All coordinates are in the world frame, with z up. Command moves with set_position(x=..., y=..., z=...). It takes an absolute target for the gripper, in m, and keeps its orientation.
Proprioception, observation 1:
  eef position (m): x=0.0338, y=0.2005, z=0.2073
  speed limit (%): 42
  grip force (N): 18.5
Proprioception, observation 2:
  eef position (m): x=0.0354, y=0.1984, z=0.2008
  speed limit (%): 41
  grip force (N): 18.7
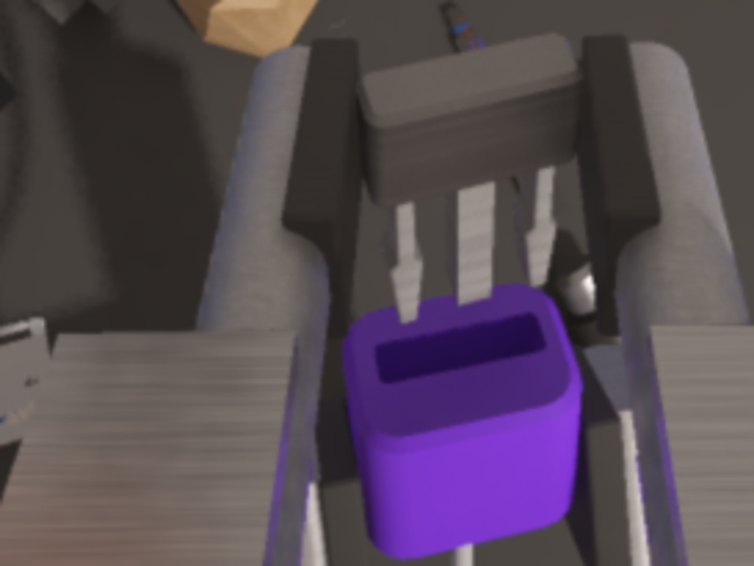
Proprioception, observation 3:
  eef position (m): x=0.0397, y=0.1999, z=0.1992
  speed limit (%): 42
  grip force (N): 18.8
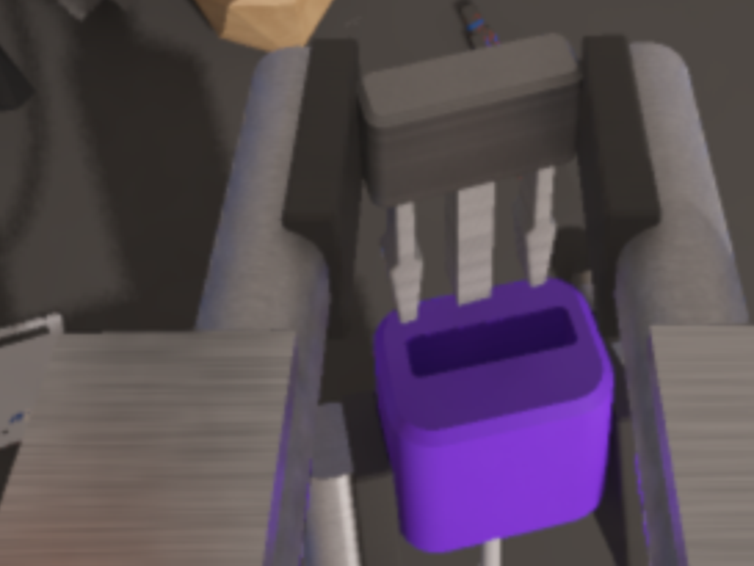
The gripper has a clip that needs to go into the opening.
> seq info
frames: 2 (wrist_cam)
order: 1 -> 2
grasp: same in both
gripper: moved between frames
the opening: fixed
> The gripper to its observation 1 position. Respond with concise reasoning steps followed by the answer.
Now at x=0.0397, y=0.1999, z=0.1992
Move by x=-0.0059, y=0.0006, z=0.0081
x: 0.0397 - 0.0059 = 0.0338
y: 0.1999 + 0.0006 = 0.2005
z: 0.1992 + 0.0081 = 0.2073
Answer: set_position(x=0.0338, y=0.2005, z=0.2073)
